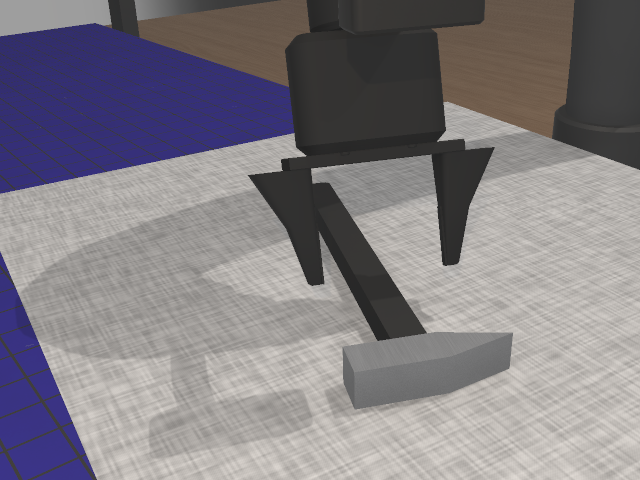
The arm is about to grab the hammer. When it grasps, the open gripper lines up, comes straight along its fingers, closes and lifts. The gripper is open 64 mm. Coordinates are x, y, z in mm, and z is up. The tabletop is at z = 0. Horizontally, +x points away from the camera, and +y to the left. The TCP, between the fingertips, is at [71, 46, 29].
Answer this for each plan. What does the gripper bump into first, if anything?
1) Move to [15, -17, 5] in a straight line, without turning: The hammer
